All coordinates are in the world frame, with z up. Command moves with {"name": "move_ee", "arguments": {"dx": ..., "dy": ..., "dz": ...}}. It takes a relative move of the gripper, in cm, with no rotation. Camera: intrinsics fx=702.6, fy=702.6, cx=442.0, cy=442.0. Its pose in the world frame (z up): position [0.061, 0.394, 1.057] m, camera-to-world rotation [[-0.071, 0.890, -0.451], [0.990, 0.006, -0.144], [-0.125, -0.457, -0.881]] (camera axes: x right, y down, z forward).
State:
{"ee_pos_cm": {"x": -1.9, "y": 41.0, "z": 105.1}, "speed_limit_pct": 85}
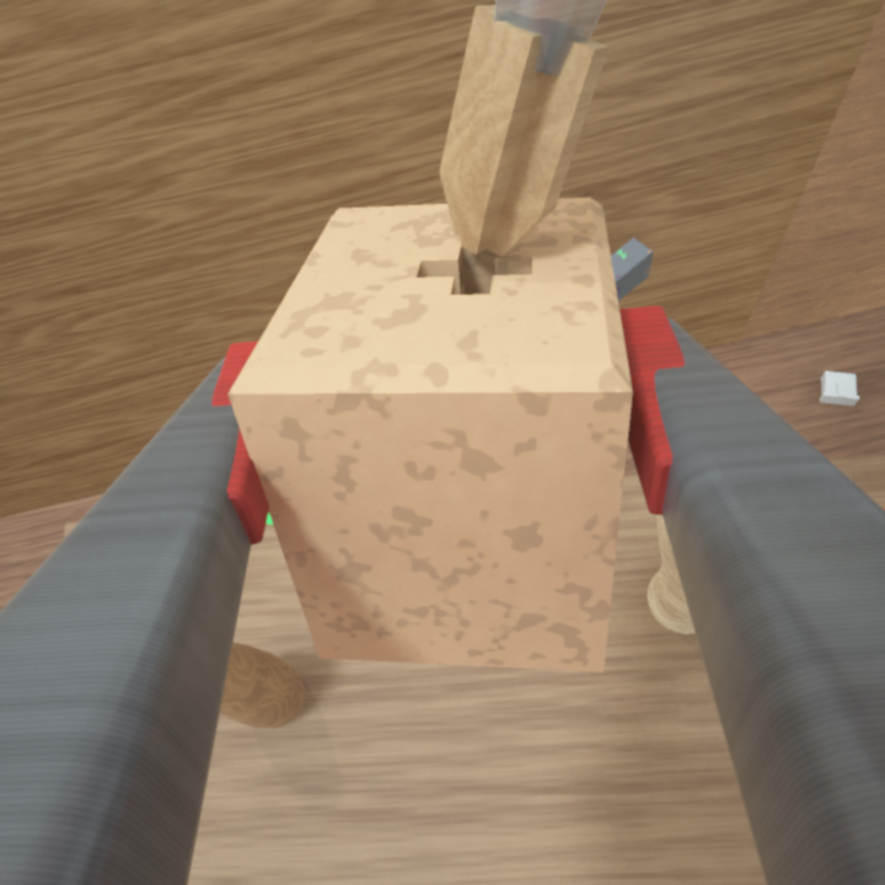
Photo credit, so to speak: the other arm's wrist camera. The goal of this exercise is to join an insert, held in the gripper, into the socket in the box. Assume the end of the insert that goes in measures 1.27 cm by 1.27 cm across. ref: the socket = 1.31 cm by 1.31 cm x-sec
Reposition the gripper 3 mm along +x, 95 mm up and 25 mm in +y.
{"name": "move_ee", "arguments": {"dx": 0.3, "dy": 2.5, "dz": 9.5}}
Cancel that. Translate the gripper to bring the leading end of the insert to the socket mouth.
{"name": "move_ee", "arguments": {"dx": 0.3, "dy": -0.1, "dz": -0.1}}
